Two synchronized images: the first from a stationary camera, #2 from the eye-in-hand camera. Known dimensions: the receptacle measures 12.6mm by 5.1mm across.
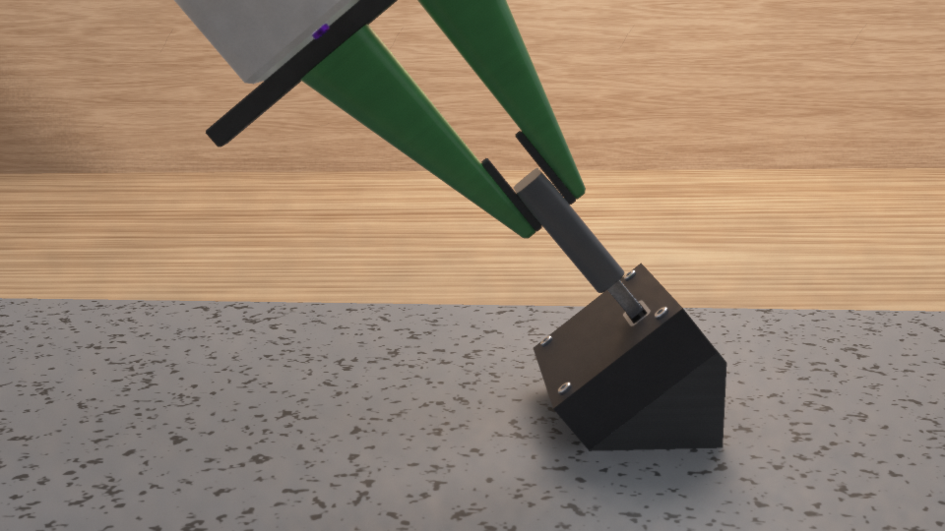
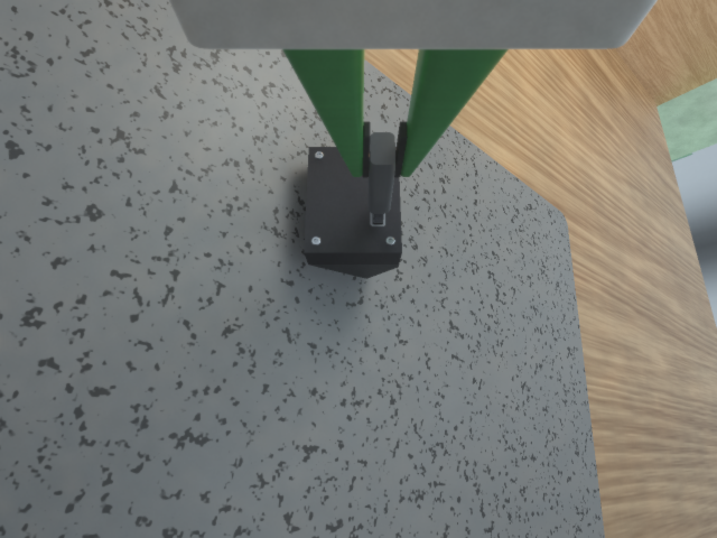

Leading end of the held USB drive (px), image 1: (634, 309)
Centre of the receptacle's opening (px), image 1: (636, 313)
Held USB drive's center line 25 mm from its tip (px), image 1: (581, 246)
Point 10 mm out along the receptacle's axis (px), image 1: (616, 287)
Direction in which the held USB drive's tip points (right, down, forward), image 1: [0.64, 0.74, 0.20]
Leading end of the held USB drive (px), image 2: (378, 211)
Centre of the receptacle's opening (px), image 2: (377, 212)
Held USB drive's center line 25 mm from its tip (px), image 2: (380, 184)
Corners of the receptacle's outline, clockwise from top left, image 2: (372, 200), (382, 200), (383, 224), (372, 224)
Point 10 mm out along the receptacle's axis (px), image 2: (378, 202)
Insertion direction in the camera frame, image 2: [0.00, 0.32, 0.95]
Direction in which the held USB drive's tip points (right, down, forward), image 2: [0.01, 0.32, 0.95]
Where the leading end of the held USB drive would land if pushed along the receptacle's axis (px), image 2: (378, 212)
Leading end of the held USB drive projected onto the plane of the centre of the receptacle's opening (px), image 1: (637, 312)
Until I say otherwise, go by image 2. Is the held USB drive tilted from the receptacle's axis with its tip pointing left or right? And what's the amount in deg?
0.6 degrees right
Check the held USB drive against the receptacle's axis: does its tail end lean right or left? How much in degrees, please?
0.6 degrees left
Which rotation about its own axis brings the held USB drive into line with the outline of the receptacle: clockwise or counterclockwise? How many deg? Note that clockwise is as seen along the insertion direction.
0.0 degrees
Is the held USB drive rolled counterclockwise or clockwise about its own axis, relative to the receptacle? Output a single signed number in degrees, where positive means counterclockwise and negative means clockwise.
0.0
